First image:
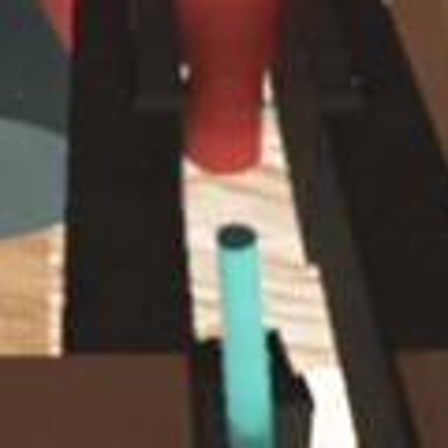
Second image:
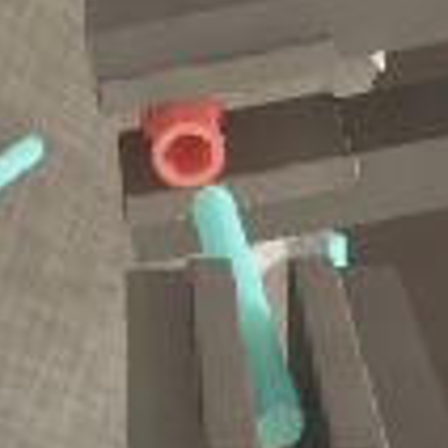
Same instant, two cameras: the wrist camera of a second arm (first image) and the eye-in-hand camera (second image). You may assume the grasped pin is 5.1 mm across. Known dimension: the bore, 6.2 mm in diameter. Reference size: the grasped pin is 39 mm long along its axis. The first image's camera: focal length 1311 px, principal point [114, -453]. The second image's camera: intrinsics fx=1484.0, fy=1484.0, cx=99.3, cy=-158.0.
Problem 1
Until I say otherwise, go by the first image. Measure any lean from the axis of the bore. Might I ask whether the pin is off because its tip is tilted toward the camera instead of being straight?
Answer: No
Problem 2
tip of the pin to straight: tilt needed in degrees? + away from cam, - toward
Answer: -2.6°
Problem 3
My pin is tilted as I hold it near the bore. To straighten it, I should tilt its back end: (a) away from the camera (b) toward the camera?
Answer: a
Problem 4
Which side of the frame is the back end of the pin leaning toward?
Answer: Right
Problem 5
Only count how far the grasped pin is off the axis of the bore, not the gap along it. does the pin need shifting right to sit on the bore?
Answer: no
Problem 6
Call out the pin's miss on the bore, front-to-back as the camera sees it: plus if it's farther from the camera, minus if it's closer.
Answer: -1.4 mm
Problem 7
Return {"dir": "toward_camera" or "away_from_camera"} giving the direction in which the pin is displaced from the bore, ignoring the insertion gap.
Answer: {"dir": "toward_camera"}
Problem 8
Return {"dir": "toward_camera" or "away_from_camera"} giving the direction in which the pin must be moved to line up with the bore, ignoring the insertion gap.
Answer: {"dir": "away_from_camera"}
